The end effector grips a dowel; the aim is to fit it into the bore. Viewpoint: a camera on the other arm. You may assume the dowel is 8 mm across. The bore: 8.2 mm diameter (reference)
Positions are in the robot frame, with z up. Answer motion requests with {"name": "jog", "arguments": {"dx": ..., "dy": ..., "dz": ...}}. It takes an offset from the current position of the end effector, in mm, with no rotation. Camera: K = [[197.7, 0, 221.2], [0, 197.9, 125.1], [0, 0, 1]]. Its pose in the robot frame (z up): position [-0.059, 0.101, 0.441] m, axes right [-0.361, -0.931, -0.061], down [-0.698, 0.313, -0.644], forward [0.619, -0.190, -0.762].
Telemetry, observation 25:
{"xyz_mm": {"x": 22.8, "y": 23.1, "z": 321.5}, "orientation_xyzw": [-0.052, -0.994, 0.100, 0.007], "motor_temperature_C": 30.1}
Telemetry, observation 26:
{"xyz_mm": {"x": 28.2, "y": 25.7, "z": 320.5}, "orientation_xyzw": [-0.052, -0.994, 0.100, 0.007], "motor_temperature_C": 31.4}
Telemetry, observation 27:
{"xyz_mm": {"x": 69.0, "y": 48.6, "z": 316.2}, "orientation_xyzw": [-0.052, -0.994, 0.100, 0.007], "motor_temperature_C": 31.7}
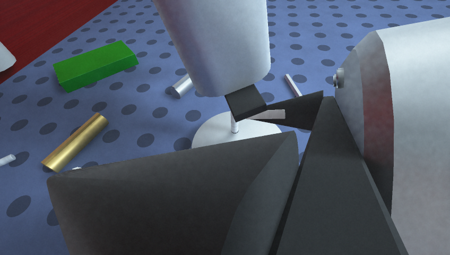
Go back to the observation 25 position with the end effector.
{"name": "jog", "arguments": {"dx": -46.2, "dy": -25.5, "dz": 5.3}}
